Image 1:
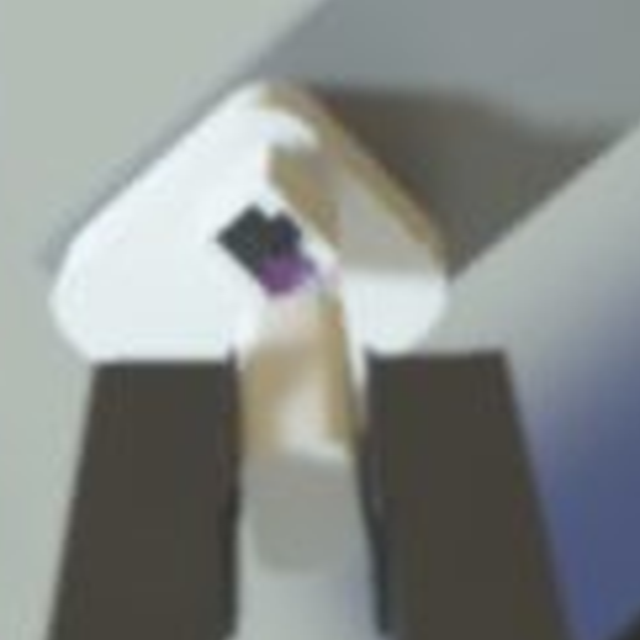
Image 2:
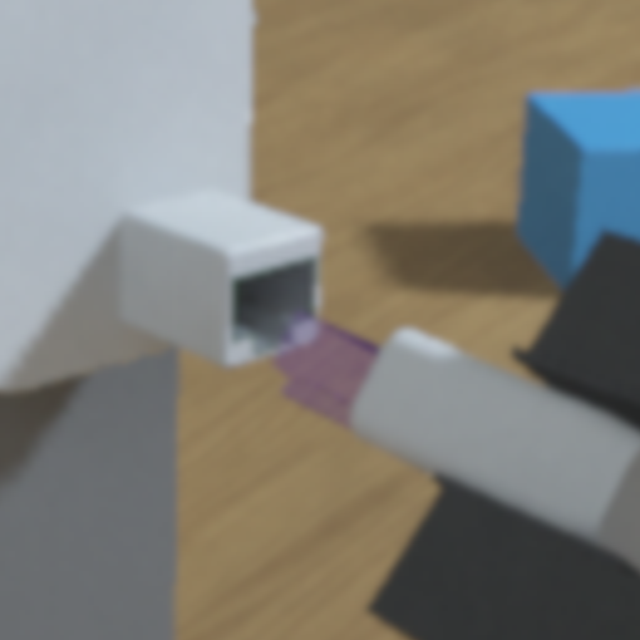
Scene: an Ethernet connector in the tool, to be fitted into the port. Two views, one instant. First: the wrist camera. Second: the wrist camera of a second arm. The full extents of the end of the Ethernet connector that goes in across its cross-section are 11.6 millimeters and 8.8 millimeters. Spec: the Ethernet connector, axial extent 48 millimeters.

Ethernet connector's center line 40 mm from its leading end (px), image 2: (590, 481)
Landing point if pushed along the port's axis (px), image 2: (246, 326)
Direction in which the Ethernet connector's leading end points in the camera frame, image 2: [-0.58, -0.29, 0.76]
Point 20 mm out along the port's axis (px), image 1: (258, 313)
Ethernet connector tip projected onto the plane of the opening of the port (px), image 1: (300, 263)
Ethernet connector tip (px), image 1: (298, 297)
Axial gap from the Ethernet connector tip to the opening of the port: 11.4 mm
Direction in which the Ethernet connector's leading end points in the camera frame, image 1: [0.01, -0.29, 0.96]
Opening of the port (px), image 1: (265, 252)

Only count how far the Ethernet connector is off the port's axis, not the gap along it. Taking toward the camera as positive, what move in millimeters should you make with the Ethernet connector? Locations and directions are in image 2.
-2.5 mm
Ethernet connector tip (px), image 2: (316, 355)

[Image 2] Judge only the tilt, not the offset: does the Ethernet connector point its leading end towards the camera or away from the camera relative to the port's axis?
Away

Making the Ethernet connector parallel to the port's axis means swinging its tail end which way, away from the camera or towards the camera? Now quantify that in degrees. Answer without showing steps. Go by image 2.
Away, 3°

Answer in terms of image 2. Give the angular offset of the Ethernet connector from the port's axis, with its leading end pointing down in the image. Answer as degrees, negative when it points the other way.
-1

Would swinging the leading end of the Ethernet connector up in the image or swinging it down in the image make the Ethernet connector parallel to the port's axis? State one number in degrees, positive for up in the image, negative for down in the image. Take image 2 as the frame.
-1
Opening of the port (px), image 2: (274, 298)
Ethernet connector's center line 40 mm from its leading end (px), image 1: (302, 466)

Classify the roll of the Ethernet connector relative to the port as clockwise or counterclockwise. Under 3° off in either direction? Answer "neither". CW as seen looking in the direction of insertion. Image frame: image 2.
Clockwise
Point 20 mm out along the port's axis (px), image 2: (401, 349)

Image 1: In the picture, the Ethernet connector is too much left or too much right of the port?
Too much right

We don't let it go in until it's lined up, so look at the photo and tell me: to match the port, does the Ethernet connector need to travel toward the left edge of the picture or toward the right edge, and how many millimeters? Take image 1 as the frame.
Toward the left edge, 4.7 mm

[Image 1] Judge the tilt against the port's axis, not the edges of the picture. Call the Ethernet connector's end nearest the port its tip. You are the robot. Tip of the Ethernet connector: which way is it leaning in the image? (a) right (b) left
b

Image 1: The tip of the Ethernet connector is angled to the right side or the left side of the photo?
It is angled to the left side.
